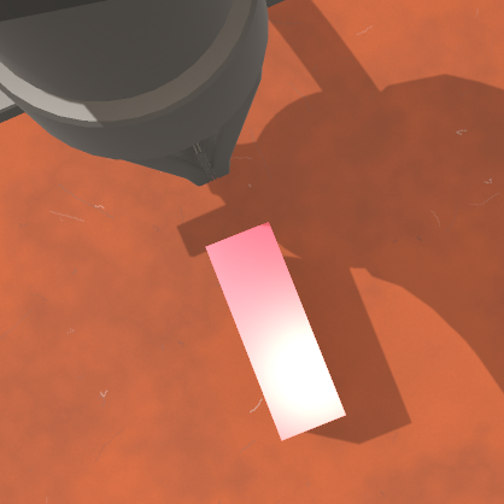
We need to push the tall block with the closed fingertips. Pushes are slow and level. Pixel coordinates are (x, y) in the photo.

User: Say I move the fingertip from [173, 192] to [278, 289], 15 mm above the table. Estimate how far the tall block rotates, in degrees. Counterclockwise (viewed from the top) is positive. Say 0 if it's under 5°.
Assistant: -6
